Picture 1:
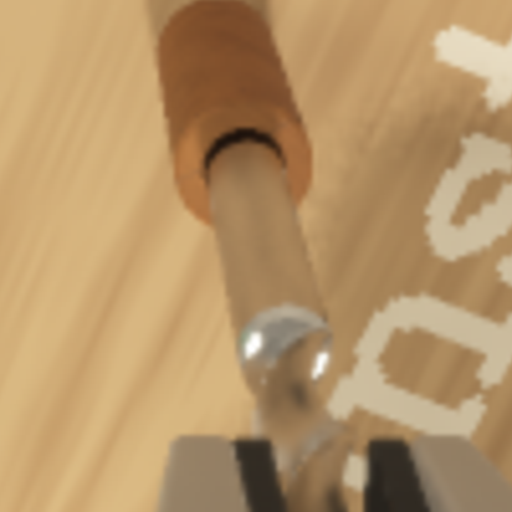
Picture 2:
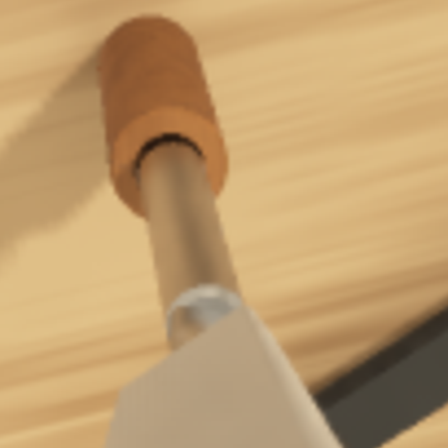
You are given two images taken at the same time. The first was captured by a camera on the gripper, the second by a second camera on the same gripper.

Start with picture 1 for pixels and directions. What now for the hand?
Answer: It's lined up and straight, so push it straight in.
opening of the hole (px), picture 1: [244, 168]
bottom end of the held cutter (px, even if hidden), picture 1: [245, 178]
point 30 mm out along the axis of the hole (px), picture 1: [279, 310]
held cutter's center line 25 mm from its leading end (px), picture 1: [273, 298]
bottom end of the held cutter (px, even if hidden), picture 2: [171, 174]
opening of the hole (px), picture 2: [169, 168]
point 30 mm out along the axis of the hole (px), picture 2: [195, 295]
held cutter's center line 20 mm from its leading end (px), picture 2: [190, 255]
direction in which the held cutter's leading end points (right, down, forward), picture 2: [-0.01, -0.45, 0.89]
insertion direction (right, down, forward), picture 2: [0.00, -0.45, 0.89]
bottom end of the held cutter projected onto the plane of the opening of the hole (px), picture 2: [170, 167]
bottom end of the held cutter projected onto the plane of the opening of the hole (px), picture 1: [243, 170]

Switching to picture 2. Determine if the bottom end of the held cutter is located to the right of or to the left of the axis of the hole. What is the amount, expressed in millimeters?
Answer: 0.1 mm right
